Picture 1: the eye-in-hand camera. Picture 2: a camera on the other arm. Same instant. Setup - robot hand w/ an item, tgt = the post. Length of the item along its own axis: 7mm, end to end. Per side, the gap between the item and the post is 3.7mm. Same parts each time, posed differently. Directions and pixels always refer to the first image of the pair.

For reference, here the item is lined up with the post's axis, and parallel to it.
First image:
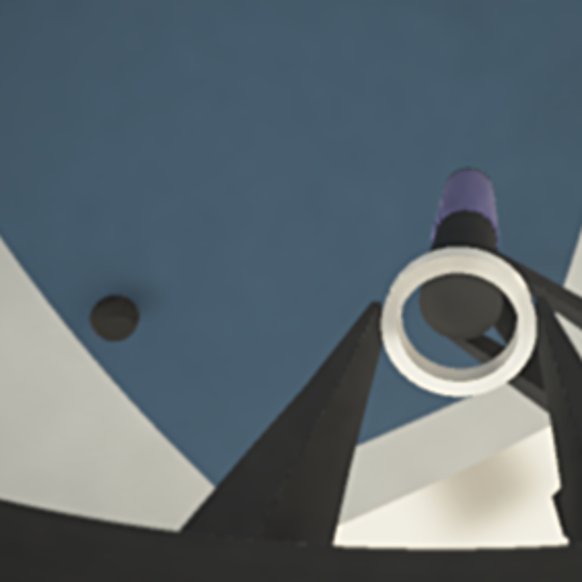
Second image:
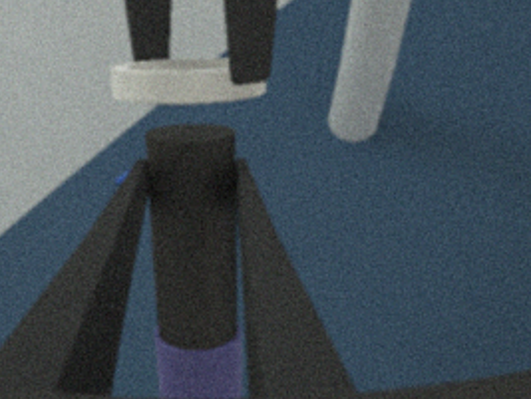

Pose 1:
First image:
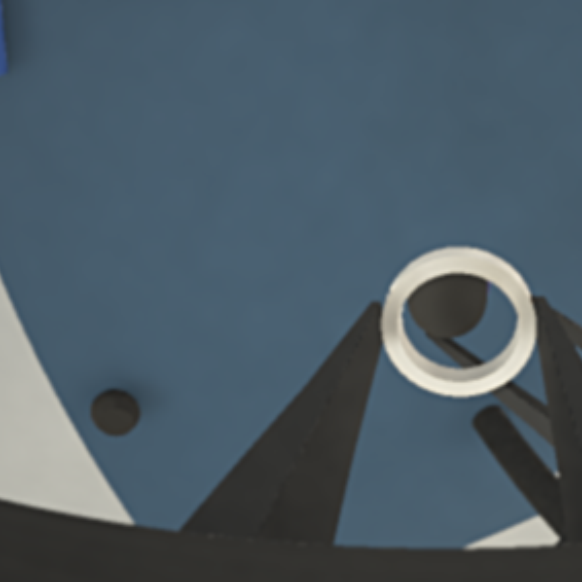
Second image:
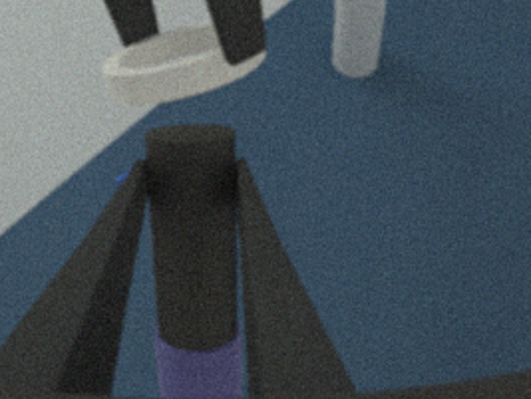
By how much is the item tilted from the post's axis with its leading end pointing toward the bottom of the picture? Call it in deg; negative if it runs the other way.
-17
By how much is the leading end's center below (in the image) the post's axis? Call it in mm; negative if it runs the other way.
+3.5
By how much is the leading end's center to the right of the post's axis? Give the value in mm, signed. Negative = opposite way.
+4.6
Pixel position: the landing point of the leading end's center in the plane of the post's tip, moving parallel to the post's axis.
(462, 310)

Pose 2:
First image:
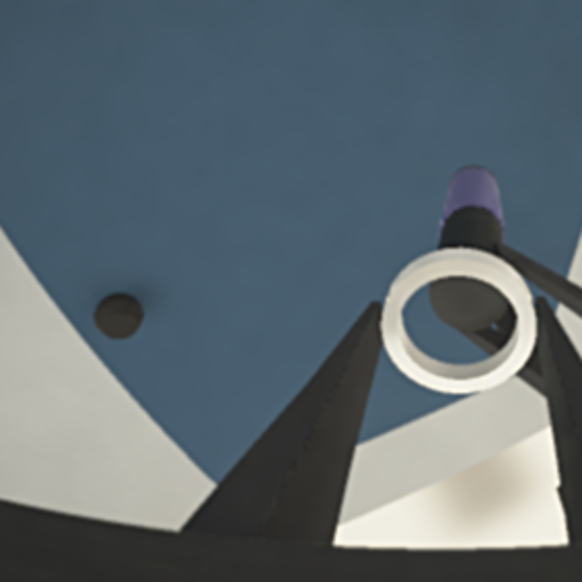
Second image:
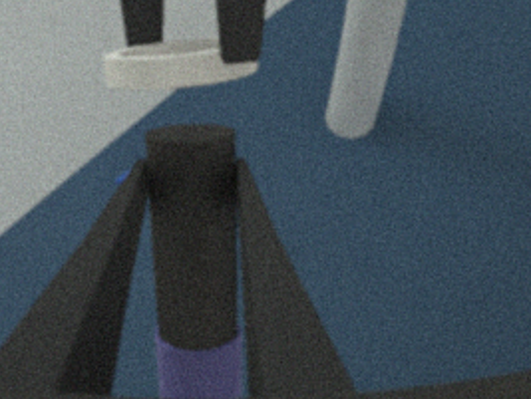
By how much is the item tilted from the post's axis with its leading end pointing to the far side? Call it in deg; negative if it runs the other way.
-5
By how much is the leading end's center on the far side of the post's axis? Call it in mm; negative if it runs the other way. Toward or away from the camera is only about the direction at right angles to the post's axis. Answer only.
+0.4
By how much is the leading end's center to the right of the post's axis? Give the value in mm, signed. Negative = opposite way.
-2.5
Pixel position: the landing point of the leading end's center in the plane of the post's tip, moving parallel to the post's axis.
(461, 295)

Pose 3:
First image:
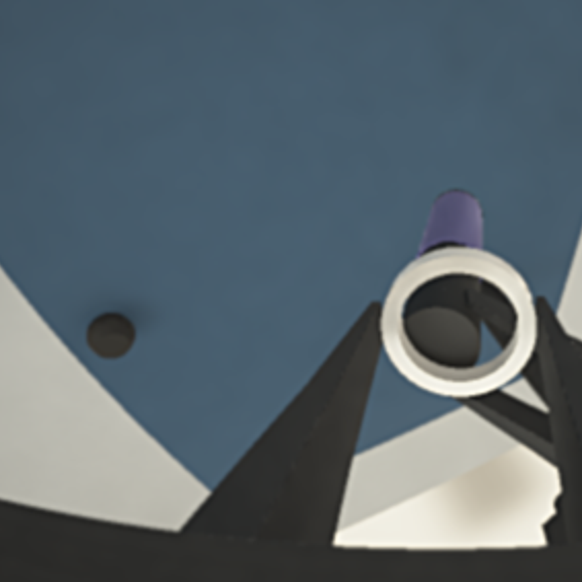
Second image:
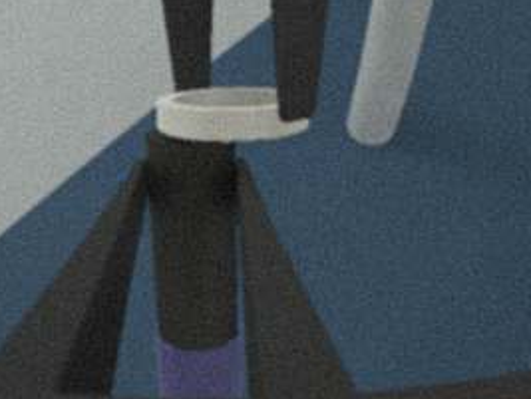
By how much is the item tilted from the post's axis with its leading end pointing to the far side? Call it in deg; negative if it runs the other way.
0
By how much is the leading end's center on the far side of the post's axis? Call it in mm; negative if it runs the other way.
-10.2
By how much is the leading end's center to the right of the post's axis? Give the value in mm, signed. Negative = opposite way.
+5.0
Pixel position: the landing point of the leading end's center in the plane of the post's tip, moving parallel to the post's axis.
(459, 315)

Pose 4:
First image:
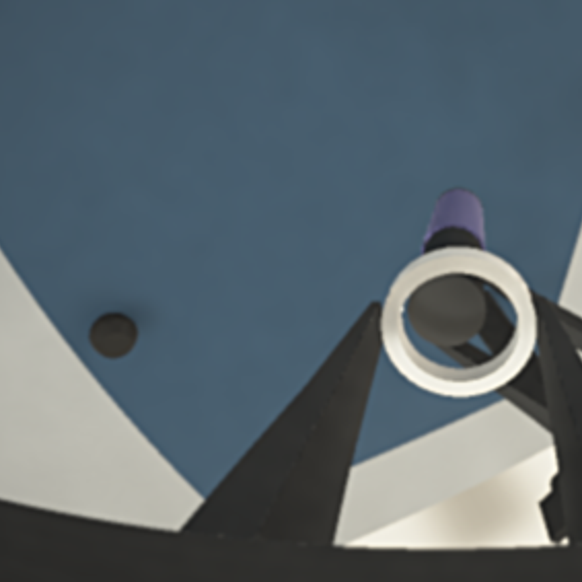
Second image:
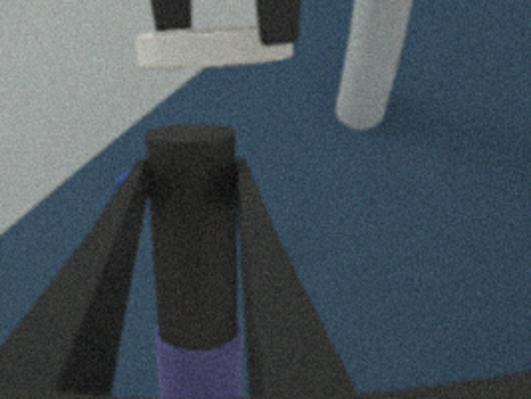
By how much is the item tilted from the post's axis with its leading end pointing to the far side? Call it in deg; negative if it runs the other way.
-2
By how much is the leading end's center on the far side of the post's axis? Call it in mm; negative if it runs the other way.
-5.9
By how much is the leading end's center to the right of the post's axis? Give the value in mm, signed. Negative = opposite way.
+3.8
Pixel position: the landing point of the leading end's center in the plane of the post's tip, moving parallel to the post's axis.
(460, 293)
